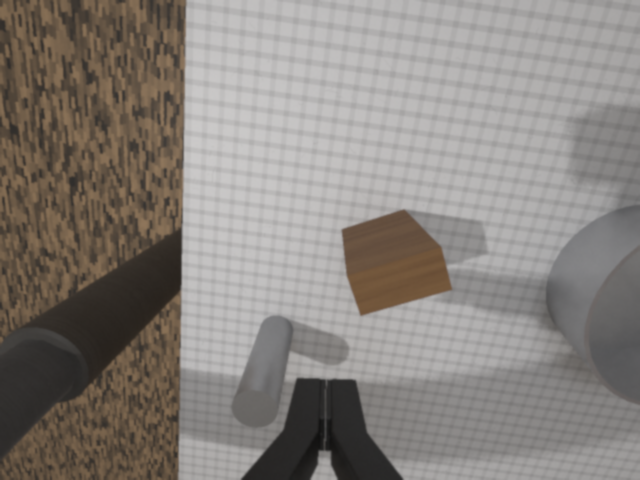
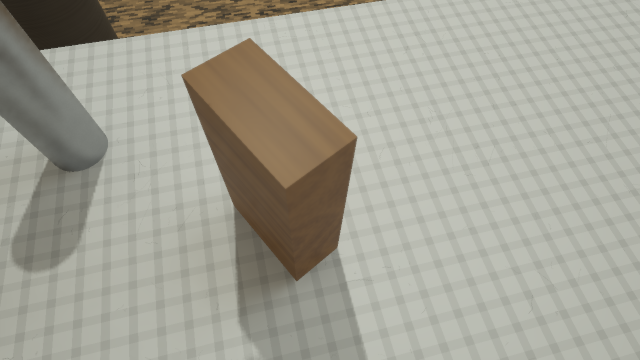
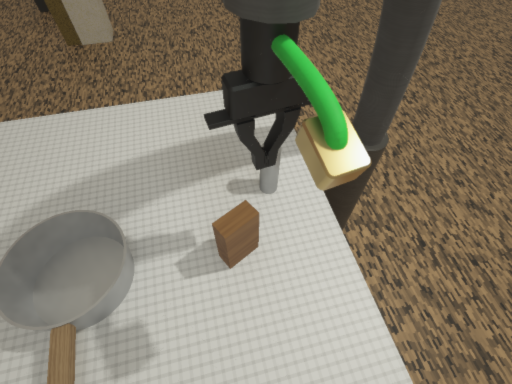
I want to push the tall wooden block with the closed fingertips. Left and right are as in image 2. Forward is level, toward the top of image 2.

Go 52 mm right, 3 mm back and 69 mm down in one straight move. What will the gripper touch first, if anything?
Nothing
